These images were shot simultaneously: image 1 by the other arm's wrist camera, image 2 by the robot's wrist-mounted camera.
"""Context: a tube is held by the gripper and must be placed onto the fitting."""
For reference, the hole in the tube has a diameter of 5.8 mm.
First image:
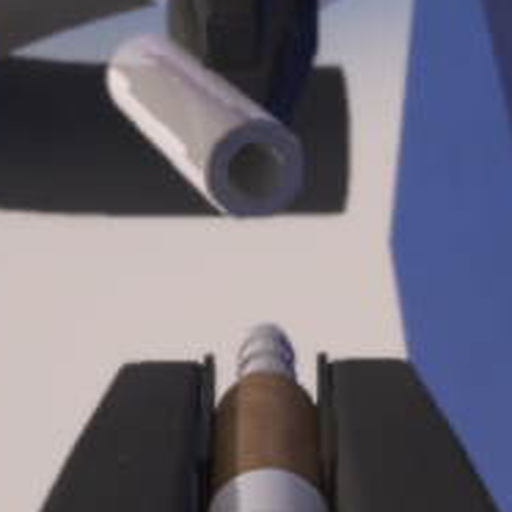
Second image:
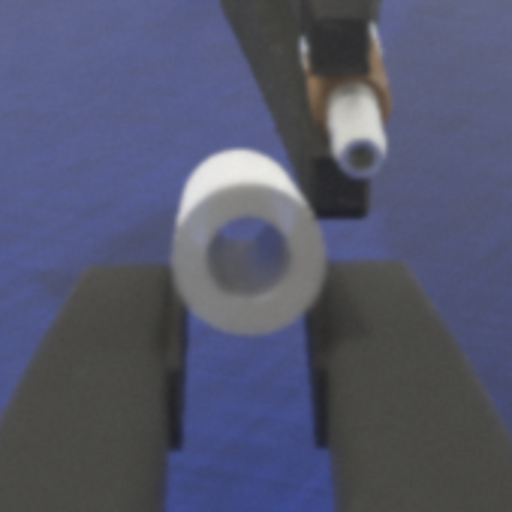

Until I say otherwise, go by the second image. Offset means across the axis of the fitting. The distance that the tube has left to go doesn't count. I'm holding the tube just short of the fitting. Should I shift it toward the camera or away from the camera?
I should shift it away from the camera.

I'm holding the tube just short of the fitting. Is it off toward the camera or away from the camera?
It's off toward the camera.

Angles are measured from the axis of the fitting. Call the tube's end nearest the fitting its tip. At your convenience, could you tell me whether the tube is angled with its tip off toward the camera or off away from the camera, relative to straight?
Away

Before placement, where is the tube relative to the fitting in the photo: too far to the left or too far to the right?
It's too far to the left.

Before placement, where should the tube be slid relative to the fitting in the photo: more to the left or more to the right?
It should be slid more to the right.

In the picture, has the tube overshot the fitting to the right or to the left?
It has overshot to the left.

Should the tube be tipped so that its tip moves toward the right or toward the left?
Its tip should move toward the right.
